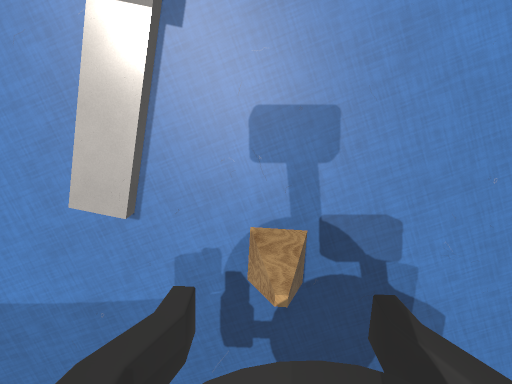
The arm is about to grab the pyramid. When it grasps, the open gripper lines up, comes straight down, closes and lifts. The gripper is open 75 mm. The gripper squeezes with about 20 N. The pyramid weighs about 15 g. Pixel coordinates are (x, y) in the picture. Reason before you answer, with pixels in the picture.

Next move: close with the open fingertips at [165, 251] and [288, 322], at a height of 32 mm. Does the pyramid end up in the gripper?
Way in: clear.
The fingers overlap it by 11 mm from their tips.
They only catch its edge, so the first finger pushes it aside.
Answer: No
